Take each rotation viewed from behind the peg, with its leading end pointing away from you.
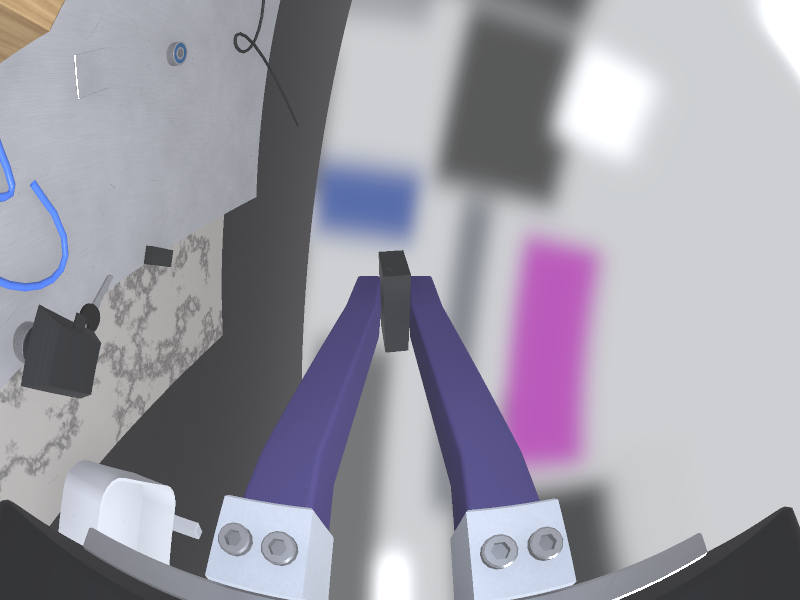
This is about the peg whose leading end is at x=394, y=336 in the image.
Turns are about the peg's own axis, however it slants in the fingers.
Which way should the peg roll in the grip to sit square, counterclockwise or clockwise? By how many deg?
8.3 degrees clockwise
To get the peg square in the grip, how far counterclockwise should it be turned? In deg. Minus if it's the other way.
-8.3
